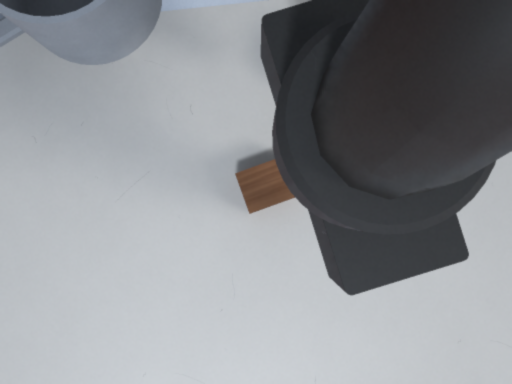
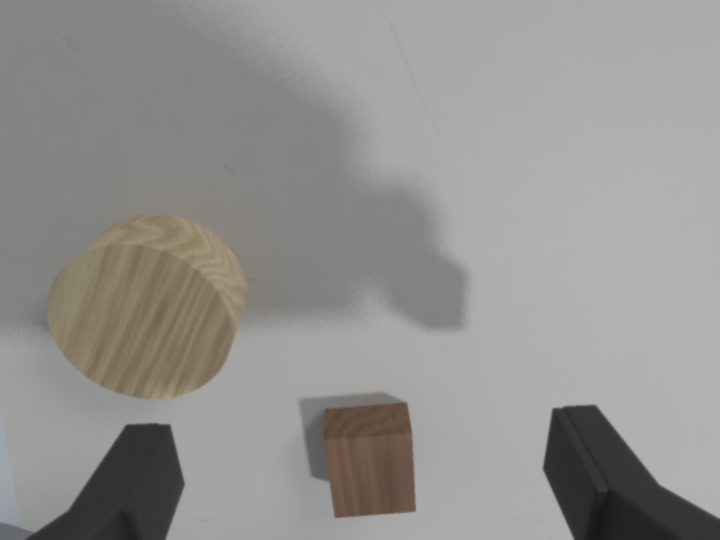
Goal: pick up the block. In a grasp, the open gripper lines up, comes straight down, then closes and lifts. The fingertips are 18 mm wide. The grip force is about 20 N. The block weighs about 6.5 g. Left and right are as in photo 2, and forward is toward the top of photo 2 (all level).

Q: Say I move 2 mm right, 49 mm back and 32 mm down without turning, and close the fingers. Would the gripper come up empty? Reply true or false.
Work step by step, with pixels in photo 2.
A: Open fingertips: (237, 494) and (493, 483)
Their height above the table: 7 mm
Way in: clear.
The fingers overlap it by 7 mm from their tips.
Width at the pads: 24 mm
Once gripped, the pads press on it head-on.
Weight: about 6.5 g
Center of mass: (370, 460), 11 mm horizontally from the middle of where it's gripped
The pads can hold that.
Answer: false

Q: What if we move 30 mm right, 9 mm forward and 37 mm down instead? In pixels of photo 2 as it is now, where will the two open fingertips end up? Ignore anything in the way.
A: (320, 329) and (611, 317)
